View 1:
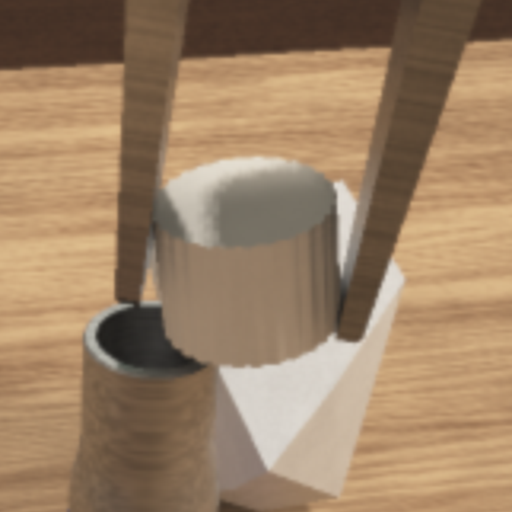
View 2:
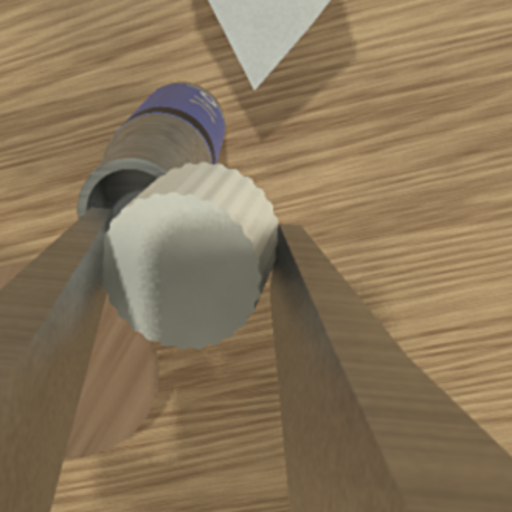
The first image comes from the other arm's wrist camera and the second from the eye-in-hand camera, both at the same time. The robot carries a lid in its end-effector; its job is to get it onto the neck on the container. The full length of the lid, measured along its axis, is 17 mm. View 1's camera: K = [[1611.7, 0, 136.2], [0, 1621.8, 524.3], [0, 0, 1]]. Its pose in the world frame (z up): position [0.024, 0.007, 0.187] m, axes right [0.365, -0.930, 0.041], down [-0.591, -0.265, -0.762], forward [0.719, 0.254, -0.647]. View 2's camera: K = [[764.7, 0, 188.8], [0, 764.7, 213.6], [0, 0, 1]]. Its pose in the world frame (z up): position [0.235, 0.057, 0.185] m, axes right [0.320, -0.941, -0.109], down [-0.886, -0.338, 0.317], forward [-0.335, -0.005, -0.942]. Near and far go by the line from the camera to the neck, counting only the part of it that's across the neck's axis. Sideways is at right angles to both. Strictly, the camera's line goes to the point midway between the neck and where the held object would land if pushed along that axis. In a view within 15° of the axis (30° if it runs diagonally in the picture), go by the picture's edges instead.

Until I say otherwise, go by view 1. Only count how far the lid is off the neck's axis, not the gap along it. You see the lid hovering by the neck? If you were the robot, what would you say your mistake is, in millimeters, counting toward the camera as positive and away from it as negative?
+0.9 mm
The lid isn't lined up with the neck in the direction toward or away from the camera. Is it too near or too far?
Too near
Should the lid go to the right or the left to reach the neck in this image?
The left
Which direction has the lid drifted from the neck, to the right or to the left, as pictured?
It has drifted to the right.
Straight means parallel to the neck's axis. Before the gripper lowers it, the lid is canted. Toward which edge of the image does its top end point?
Left
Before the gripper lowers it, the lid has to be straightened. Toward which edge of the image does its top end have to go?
Right
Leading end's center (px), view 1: [252, 318]
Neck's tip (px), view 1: [152, 336]
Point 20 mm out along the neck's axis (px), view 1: [160, 199]
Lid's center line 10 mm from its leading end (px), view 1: [247, 249]
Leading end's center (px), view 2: [207, 233]
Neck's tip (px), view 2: [131, 213]
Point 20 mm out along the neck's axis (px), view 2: [105, 259]
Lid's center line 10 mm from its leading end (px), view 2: [190, 255]
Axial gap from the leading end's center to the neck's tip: 4.5 mm
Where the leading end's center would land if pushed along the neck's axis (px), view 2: [209, 223]
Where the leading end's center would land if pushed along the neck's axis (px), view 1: [249, 347]
